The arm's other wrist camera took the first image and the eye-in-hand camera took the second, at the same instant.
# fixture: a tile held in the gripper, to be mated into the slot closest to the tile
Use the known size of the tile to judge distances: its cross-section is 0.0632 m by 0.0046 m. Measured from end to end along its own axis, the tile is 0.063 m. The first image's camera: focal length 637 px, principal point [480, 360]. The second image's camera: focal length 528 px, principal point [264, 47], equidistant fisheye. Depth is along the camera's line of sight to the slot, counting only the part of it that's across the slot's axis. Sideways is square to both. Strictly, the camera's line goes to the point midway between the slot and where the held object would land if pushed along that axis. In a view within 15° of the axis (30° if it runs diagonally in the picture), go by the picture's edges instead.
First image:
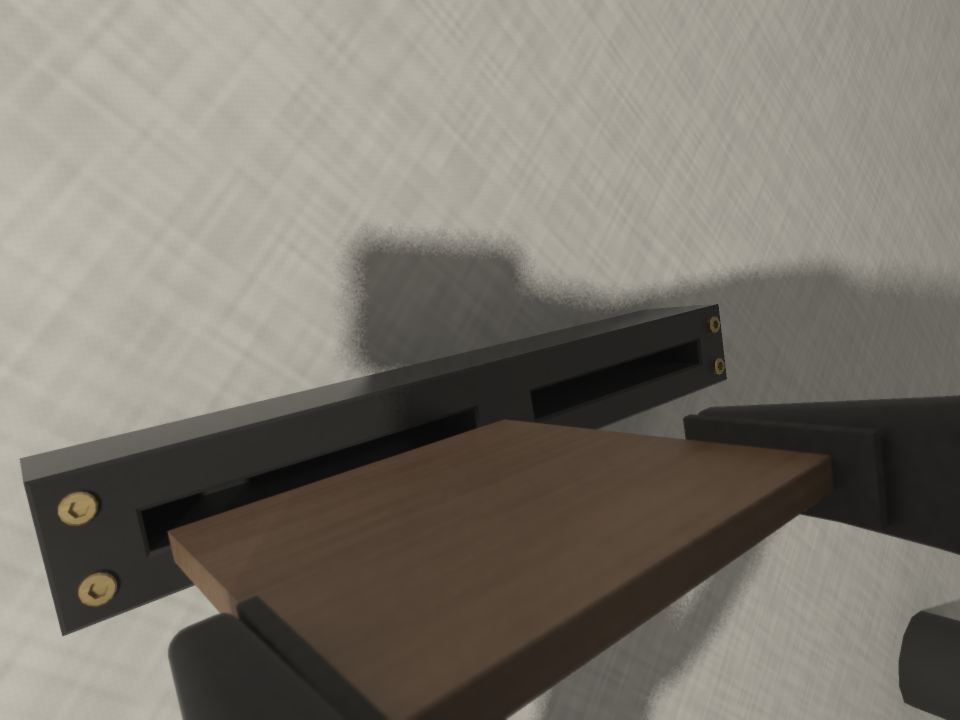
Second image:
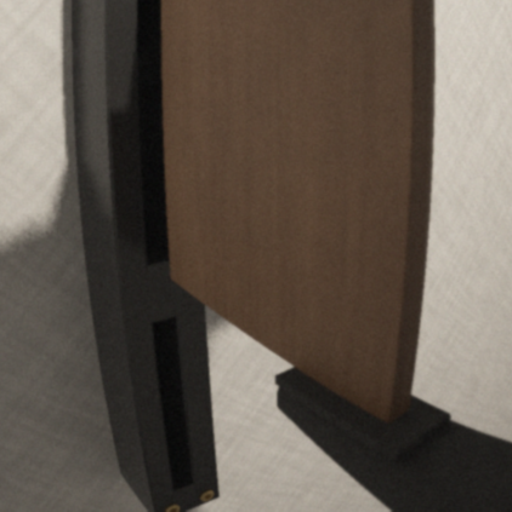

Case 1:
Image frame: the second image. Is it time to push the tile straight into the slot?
Yes. It's lined up and straight, so guide it straight in.
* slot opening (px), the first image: [339, 469]
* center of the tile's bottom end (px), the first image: [366, 478]
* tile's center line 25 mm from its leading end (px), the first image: [447, 503]
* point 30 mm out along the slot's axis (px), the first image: [425, 497]
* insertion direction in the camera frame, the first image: [-0.60, 0.00, 0.80]
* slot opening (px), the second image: [154, 133]
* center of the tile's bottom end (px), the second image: [173, 141]
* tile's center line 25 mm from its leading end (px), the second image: [239, 164]
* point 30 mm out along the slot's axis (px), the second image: [223, 156]
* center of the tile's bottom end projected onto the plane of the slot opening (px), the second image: [153, 134]
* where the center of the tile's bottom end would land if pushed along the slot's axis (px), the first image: [341, 470]
